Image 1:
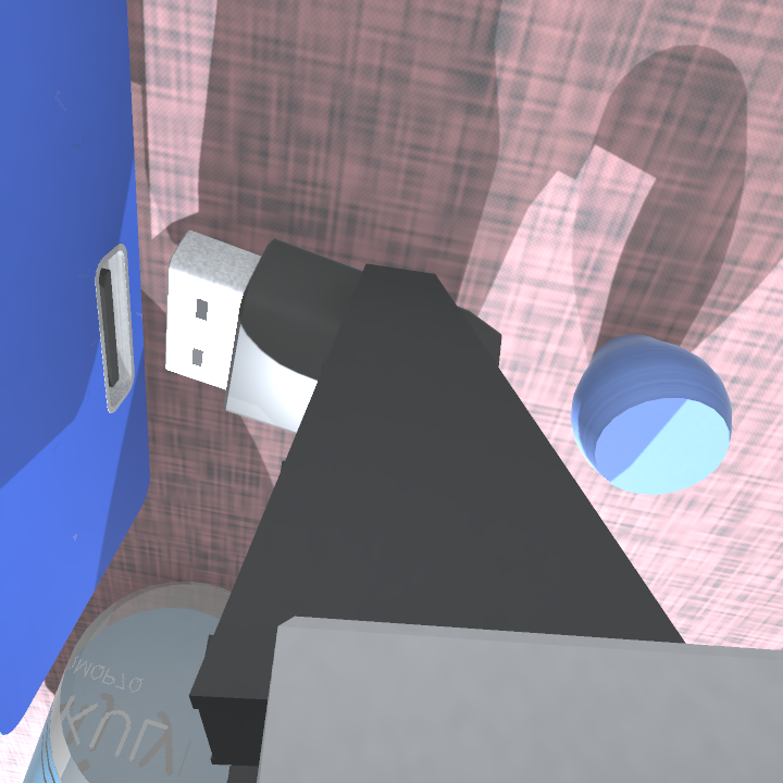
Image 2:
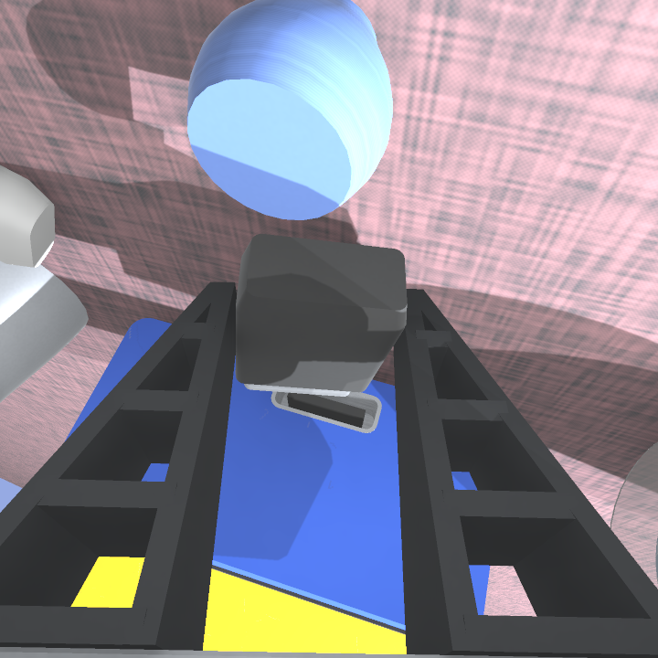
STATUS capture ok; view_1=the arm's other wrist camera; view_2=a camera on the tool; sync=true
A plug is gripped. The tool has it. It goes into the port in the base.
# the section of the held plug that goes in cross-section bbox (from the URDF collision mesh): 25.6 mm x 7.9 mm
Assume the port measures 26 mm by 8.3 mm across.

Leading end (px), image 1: x=176, y=304
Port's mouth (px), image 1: x=116, y=332
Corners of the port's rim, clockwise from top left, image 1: x=97, y=269, x=123, y=246, x=132, y=383, x=110, y=411
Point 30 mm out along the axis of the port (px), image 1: x=303, y=372
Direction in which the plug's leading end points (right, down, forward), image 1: [-0.94, -0.33, -0.12]
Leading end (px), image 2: x=298, y=378
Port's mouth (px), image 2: x=326, y=401
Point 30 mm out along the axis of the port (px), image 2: x=327, y=347
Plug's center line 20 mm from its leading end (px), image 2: x=308, y=343
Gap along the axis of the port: 9.5 mm
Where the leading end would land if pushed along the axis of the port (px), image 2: x=299, y=393
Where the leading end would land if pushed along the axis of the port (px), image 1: x=114, y=291
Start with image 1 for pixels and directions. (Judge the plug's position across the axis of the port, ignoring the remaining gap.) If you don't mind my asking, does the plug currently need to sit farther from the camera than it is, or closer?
farther
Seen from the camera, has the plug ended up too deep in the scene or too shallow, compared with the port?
Too shallow
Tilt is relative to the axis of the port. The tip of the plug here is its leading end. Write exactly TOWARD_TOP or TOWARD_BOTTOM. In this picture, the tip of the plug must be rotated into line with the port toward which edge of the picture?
TOWARD_BOTTOM
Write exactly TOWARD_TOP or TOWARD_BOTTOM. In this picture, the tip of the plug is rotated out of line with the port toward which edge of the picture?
TOWARD_TOP
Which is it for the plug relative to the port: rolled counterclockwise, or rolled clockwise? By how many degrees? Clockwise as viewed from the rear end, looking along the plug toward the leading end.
16° counterclockwise
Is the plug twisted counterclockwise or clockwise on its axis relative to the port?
Counterclockwise
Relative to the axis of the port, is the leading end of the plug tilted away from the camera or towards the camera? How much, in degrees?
5° towards
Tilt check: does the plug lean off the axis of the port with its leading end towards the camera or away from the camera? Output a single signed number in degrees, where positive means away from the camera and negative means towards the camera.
-5
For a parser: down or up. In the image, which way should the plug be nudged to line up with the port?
down
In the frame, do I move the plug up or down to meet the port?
down
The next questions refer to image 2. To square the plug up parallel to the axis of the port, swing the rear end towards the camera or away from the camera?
Away
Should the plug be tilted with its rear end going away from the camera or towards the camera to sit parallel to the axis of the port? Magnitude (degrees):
3° away
